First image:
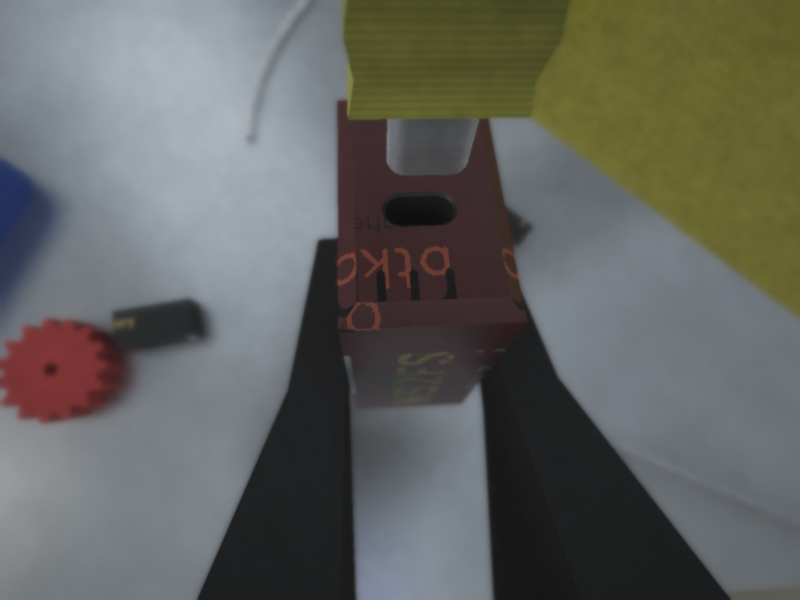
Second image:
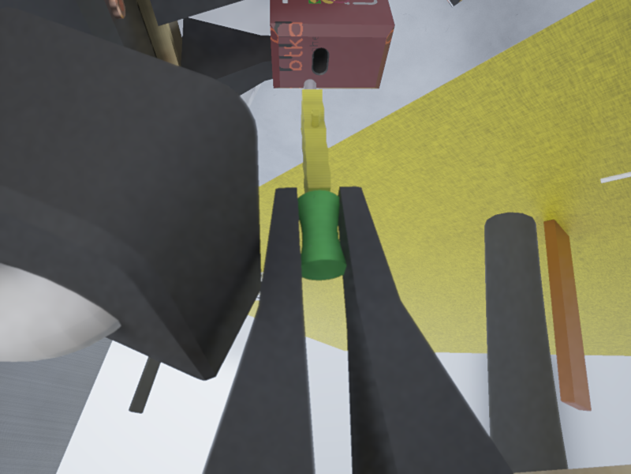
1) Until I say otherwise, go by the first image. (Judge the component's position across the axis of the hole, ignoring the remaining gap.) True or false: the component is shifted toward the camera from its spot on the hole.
True
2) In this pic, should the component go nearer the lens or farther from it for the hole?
Farther
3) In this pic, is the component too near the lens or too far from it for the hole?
Too near
